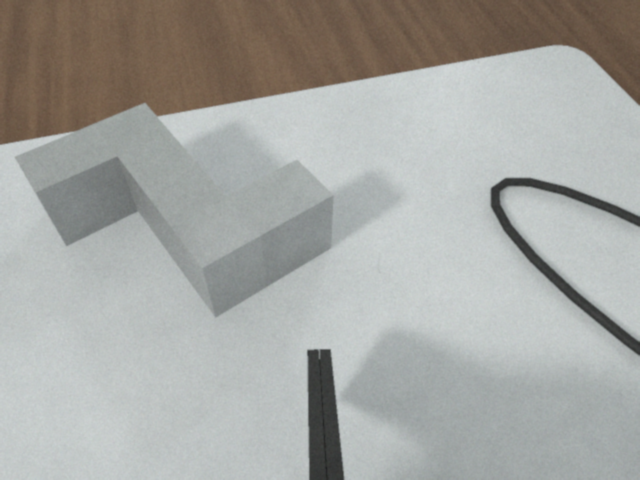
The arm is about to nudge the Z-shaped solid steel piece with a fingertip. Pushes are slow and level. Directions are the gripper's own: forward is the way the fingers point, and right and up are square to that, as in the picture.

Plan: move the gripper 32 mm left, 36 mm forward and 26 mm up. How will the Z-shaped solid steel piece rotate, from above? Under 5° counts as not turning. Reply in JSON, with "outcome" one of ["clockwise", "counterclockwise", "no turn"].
{"outcome": "no turn"}

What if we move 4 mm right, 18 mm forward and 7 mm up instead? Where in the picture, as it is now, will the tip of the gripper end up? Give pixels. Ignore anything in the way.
[330, 328]

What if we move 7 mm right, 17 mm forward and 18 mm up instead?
[340, 294]

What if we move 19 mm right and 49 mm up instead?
[397, 197]
